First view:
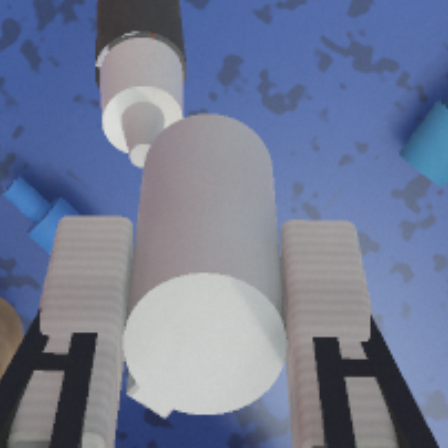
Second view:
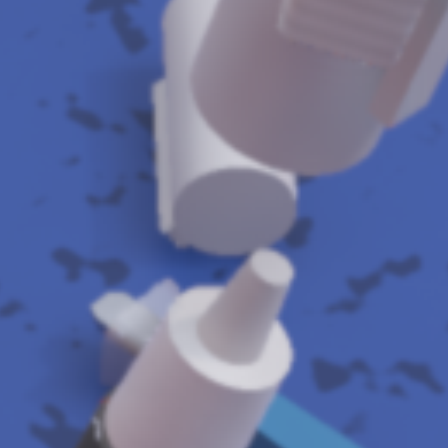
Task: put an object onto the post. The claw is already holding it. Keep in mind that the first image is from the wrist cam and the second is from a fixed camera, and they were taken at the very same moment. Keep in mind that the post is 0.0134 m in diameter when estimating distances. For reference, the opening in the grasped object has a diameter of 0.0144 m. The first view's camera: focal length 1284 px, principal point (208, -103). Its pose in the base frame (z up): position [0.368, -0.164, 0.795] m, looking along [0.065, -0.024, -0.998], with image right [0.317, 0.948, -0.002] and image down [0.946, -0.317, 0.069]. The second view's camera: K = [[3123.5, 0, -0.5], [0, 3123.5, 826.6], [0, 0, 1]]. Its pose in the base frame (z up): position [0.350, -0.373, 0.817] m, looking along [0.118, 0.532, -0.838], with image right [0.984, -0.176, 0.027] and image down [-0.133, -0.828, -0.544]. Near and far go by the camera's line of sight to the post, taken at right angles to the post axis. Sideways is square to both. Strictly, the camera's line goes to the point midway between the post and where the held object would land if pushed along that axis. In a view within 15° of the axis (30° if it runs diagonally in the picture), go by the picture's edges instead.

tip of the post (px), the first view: (144, 155)
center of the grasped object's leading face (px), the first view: (208, 171)
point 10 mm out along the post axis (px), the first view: (145, 196)
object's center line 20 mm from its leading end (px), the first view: (206, 251)
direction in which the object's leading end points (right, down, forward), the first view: [0.01, -0.28, 0.96]
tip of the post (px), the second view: (271, 266)
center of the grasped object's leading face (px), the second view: (285, 100)
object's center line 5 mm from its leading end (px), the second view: (303, 60)
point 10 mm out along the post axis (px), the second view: (318, 188)
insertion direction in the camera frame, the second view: [-0.33, 0.53, 0.78]
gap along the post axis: 10.9 mm
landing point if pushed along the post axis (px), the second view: (236, 187)
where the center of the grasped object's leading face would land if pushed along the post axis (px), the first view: (203, 129)
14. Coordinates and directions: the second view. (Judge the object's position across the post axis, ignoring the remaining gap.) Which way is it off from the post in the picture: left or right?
Left
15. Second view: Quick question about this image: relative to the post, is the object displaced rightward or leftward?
It's displaced leftward.
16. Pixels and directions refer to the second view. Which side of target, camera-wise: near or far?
Far.
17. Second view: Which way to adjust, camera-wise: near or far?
Near.
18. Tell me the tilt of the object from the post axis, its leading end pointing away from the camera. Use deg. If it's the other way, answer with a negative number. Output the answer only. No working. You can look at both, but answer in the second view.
6
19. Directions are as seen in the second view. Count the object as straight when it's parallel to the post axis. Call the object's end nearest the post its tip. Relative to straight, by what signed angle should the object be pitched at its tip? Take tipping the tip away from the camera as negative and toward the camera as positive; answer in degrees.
+6°
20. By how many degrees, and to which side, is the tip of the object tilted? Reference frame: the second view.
4° to the right
